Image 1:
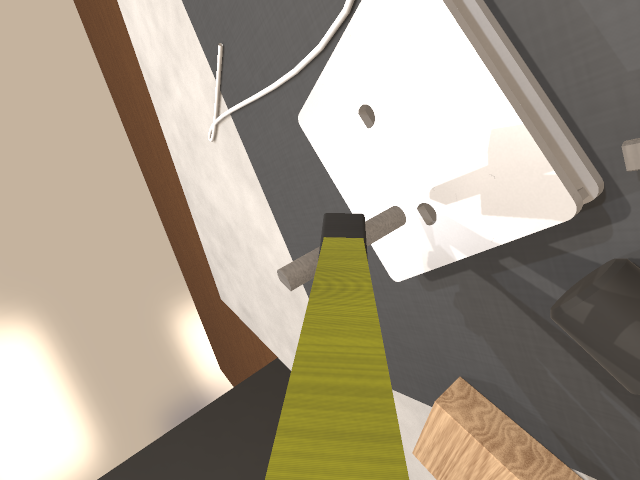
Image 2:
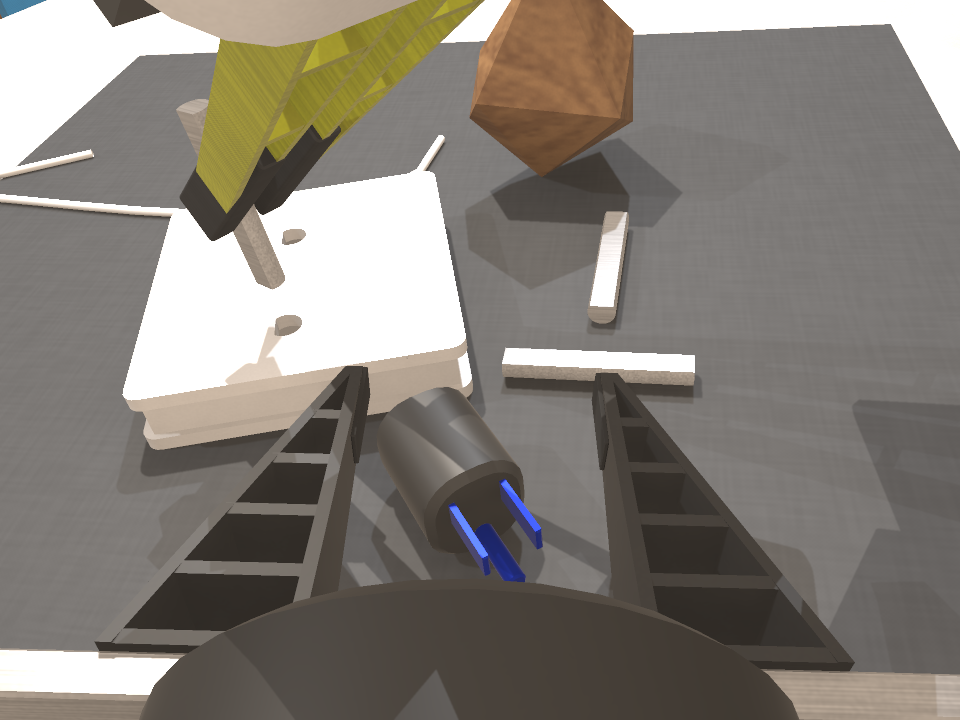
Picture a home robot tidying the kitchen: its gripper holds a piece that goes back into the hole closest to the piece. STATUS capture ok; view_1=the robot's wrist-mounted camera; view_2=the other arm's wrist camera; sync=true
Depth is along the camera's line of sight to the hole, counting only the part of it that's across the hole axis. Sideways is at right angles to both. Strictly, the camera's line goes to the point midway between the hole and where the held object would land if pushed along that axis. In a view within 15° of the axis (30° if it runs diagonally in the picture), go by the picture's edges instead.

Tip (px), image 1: [398, 215]
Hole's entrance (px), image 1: [426, 214]
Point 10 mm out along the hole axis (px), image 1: [410, 223]
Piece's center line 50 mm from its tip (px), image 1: [292, 276]
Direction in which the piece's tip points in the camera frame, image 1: [0.81, -0.44, 0.40]
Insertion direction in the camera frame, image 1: [0.78, -0.41, 0.48]
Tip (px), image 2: [270, 281]
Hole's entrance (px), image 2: [285, 325]
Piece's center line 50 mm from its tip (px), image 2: [197, 120]
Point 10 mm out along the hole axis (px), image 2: [276, 297]
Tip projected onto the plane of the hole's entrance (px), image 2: [281, 315]
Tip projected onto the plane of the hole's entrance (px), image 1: [417, 204]

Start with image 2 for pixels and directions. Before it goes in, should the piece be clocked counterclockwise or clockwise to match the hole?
clockwise

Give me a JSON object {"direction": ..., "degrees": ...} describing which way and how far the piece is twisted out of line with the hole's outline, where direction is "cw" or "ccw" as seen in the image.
{"direction": "ccw", "degrees": 43.3}

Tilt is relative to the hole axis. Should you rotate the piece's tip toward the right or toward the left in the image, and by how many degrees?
Toward the left, 5.2°

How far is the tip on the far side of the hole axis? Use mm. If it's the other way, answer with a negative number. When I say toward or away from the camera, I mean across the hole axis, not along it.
5.3

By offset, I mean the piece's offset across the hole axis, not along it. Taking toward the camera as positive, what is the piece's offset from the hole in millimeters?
-5.3 mm
